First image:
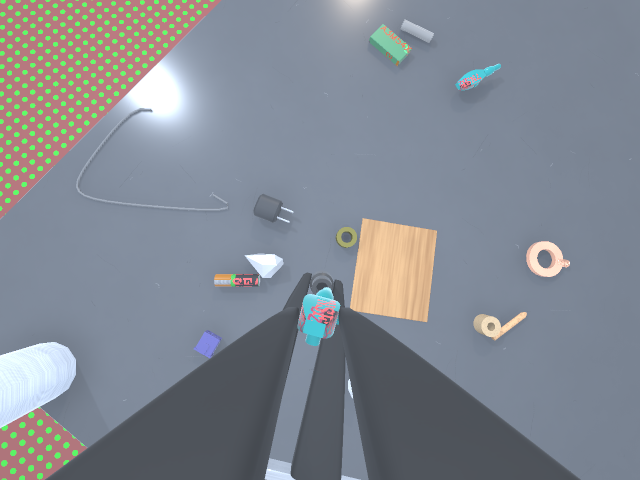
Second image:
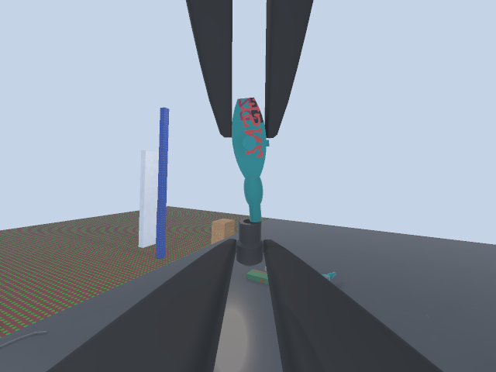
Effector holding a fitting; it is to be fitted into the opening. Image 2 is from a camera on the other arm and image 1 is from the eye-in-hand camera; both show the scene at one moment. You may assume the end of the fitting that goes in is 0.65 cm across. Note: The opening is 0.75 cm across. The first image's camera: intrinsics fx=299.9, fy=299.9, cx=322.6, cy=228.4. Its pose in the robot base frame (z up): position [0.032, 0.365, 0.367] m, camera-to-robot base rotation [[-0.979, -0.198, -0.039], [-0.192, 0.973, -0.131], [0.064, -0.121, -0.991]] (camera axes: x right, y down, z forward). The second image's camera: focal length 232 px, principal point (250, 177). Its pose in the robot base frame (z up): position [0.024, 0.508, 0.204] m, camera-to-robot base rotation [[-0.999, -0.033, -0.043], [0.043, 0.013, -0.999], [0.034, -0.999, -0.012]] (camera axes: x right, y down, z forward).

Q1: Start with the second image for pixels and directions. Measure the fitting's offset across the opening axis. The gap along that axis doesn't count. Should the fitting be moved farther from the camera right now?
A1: Yes
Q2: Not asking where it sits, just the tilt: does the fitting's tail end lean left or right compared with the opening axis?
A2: Left
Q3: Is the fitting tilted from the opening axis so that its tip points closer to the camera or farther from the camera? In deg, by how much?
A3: Farther, 1°
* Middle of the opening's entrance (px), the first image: (322, 288)
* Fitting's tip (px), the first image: (326, 292)
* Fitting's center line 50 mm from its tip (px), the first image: (318, 316)
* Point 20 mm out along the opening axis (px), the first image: (322, 296)
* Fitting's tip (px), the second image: (255, 220)
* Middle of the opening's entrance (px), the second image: (250, 221)
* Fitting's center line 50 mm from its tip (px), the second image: (248, 129)
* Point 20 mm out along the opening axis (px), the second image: (250, 186)
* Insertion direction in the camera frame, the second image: [-0.01, 0.99, 0.15]
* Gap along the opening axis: 1.0 mm
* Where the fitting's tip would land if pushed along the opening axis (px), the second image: (255, 222)
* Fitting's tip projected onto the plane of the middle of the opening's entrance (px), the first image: (326, 292)
